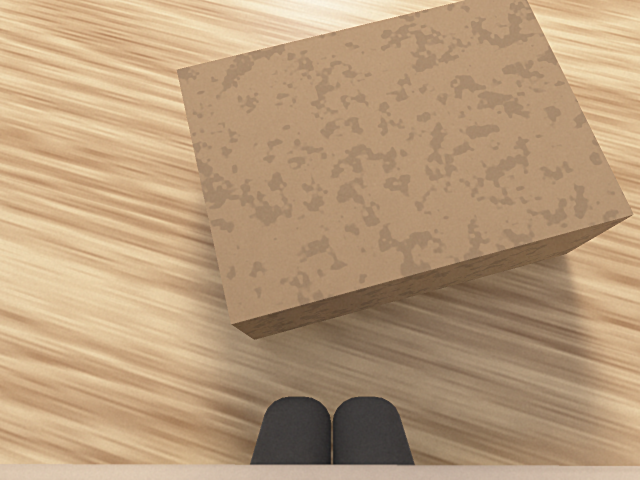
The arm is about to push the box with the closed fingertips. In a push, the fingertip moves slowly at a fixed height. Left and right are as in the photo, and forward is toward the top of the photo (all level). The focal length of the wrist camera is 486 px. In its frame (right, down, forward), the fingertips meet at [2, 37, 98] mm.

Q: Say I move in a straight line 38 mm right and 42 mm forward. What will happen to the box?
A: It slides, and turns counterclockwise by about 15° (seen from above).
